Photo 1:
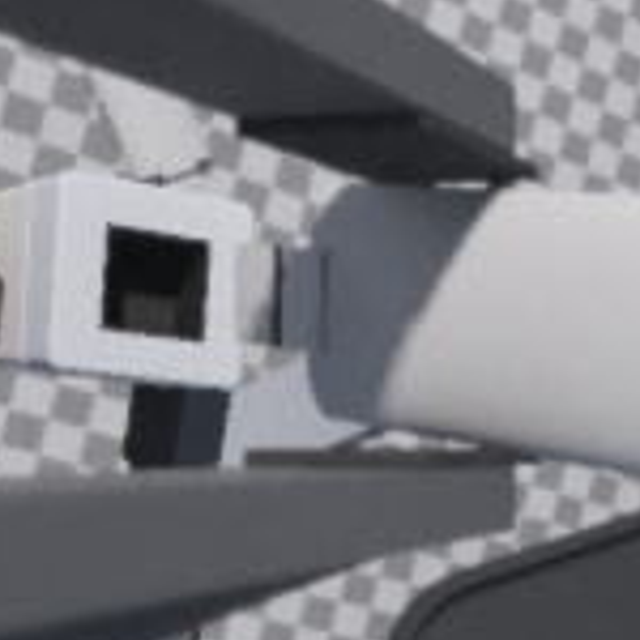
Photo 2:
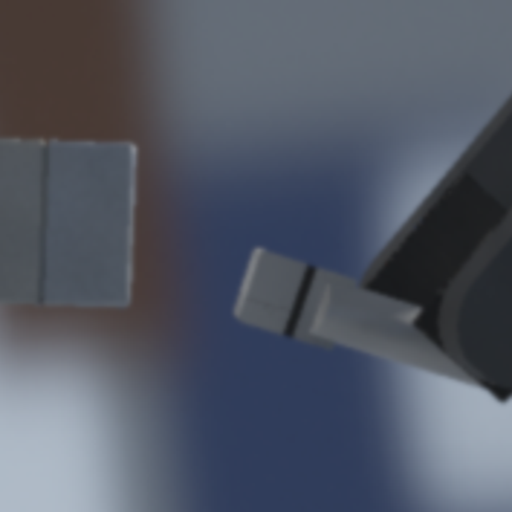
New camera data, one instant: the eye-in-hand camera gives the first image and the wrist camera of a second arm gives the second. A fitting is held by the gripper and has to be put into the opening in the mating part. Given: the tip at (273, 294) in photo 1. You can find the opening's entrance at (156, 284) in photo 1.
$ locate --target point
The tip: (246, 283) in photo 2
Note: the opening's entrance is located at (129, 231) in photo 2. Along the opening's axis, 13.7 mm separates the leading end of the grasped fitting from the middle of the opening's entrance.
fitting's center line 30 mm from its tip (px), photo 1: (528, 324)
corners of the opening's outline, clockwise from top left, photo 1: (108, 225), (209, 243), (202, 341), (101, 327)
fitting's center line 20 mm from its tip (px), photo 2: (412, 335)
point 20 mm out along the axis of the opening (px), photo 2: (303, 237)
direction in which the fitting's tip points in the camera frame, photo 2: [-0.95, -0.30, 0.00]
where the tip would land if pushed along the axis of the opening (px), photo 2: (127, 279)
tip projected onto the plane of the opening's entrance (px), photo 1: (215, 297)

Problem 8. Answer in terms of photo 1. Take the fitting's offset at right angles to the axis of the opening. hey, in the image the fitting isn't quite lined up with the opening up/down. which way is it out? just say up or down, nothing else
down

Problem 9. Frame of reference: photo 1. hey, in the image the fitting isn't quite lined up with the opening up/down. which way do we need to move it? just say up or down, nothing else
up

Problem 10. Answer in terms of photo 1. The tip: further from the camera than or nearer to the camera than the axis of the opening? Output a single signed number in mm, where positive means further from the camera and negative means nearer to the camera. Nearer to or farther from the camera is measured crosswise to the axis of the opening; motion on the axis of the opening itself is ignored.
5.2

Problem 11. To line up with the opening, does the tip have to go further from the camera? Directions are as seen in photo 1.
no

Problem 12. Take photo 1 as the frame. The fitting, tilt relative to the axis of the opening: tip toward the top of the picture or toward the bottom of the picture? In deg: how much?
up, 6 deg

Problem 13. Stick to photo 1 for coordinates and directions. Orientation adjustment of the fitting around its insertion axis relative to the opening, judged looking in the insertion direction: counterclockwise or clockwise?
clockwise

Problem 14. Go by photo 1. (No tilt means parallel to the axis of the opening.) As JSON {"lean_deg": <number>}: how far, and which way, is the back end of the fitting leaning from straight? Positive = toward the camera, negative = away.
{"lean_deg": -15}

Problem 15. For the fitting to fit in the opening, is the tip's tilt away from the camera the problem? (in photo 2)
Yes
